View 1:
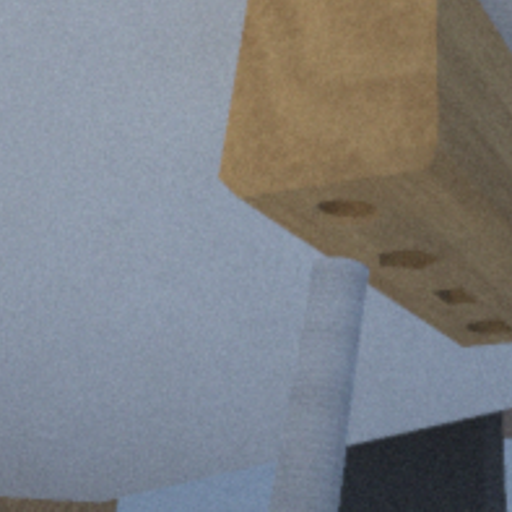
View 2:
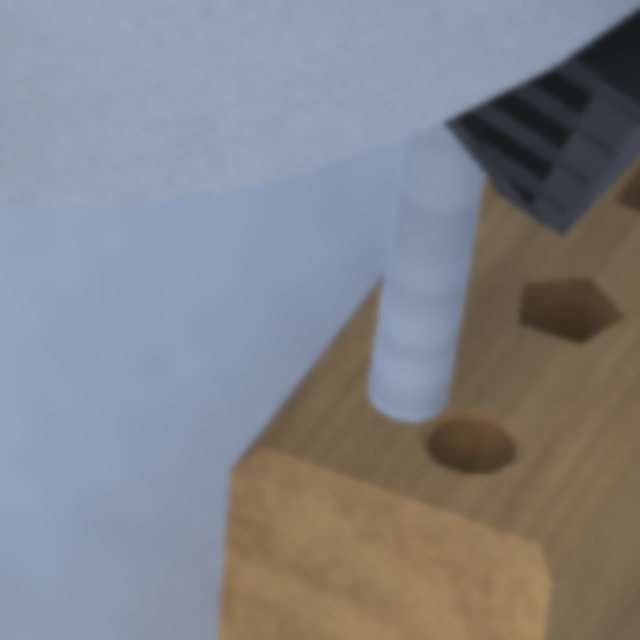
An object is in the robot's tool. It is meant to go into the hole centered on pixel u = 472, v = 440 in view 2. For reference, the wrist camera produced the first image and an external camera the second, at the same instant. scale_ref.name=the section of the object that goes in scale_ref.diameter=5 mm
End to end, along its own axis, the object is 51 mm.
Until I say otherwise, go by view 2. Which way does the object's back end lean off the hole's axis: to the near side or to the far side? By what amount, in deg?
5° to the near side
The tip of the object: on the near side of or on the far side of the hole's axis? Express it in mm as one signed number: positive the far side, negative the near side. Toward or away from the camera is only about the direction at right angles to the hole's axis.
-4
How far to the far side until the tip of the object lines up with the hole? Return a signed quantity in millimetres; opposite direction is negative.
4
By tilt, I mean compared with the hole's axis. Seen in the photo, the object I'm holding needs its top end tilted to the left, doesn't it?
Yes
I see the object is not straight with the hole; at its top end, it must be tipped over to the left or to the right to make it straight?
It must be tipped to the left.
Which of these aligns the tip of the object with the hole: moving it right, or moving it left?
Right
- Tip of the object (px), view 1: (340, 267)
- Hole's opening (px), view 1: (346, 212)
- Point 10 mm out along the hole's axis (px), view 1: (339, 327)
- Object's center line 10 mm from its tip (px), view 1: (319, 401)
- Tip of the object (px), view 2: (408, 392)
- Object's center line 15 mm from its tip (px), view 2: (435, 214)
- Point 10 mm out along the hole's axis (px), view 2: (486, 316)
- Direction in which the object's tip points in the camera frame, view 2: [-0.03, 0.70, 0.72]
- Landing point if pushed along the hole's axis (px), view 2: (399, 476)
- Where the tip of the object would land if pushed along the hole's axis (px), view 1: (345, 188)
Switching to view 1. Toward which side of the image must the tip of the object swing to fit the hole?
Left
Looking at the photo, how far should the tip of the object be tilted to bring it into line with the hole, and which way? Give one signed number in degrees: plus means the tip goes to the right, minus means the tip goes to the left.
-5°
